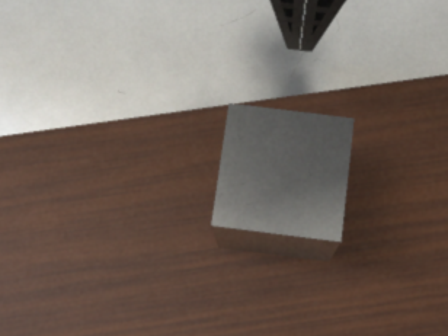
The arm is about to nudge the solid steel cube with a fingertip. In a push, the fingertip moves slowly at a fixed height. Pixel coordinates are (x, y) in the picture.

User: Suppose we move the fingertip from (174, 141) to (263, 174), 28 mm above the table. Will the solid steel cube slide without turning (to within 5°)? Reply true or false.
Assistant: true
